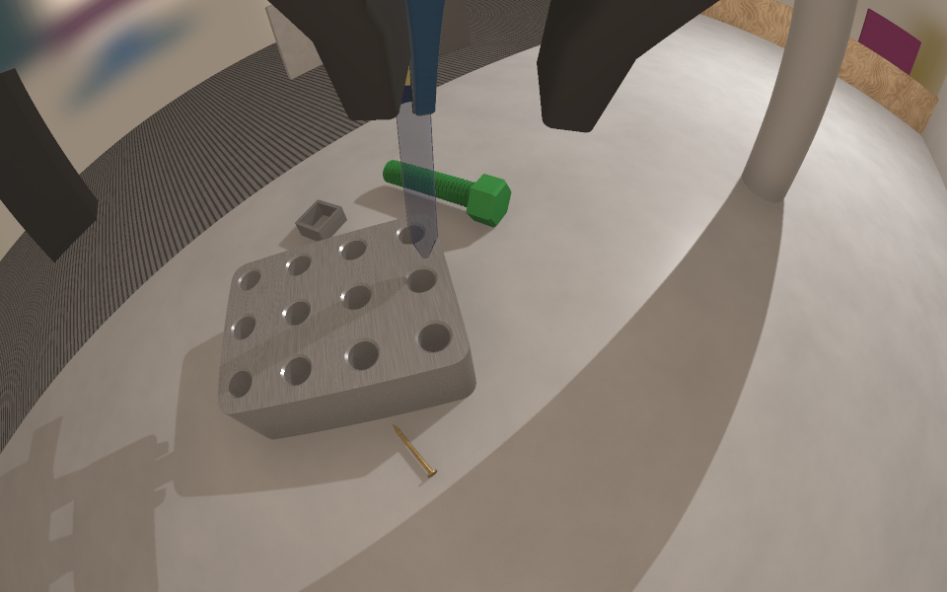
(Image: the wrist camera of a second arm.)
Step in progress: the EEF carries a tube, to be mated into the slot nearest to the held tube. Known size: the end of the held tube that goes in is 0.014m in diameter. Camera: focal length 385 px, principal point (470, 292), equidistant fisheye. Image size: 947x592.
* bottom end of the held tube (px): (425, 256)
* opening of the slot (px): (420, 279)
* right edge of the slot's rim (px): (434, 275)
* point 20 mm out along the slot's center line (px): (412, 253)
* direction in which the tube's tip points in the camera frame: [0.00, 0.72, 0.70]
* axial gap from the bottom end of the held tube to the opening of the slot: 8.1 mm
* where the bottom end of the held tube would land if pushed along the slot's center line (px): (428, 266)
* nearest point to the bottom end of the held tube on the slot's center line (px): (417, 269)
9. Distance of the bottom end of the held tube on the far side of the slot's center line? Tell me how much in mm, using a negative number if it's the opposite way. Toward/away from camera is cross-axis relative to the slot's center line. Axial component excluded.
6.8
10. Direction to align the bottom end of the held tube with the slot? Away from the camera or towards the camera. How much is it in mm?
towards, 6.8 mm
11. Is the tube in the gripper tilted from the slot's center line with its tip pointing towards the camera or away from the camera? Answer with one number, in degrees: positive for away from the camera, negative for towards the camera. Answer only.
-8.5
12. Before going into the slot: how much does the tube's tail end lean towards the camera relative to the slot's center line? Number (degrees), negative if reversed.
-8.5
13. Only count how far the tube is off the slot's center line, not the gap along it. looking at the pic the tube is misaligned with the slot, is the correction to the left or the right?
to the left
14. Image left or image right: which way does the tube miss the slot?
Image right
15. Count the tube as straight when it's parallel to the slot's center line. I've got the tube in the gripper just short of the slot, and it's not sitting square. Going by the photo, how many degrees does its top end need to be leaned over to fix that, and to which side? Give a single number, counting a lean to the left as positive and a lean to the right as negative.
7.3°
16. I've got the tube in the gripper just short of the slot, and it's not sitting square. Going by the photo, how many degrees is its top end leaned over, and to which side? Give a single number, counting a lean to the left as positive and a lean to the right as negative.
-7.3°
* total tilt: 11.2°
